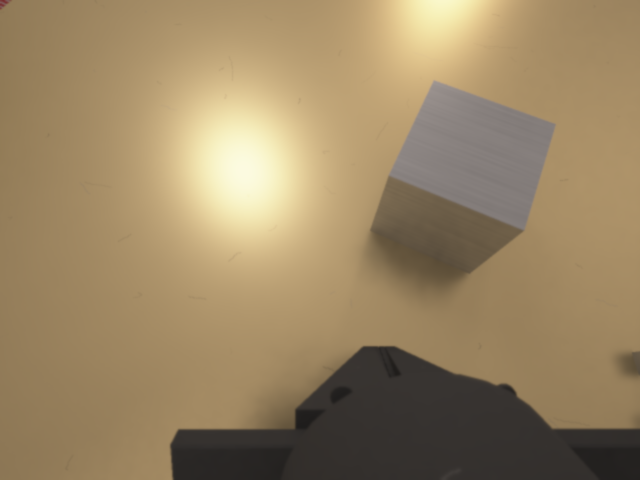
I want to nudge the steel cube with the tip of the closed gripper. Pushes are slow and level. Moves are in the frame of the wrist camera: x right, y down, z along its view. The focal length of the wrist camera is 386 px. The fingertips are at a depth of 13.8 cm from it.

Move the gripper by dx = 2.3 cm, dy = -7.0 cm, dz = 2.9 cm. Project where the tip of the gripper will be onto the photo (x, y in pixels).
(420, 179)

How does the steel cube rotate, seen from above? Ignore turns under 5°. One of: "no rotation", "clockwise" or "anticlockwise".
clockwise

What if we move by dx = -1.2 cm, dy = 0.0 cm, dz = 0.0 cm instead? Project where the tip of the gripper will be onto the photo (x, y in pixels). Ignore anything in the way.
(342, 364)

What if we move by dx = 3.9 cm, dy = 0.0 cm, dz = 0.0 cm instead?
(486, 364)
